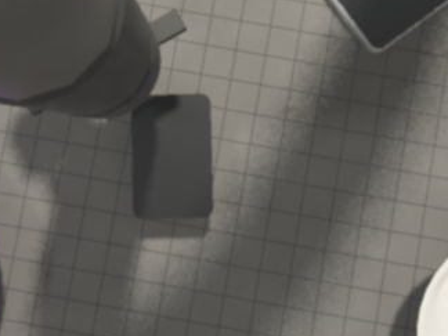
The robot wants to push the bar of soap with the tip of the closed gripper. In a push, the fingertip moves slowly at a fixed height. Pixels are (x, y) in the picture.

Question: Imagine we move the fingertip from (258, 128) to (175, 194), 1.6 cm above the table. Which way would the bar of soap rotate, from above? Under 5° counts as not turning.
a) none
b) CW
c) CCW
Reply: b

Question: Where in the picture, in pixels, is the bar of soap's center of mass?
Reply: (173, 155)

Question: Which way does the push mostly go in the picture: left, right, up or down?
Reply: left
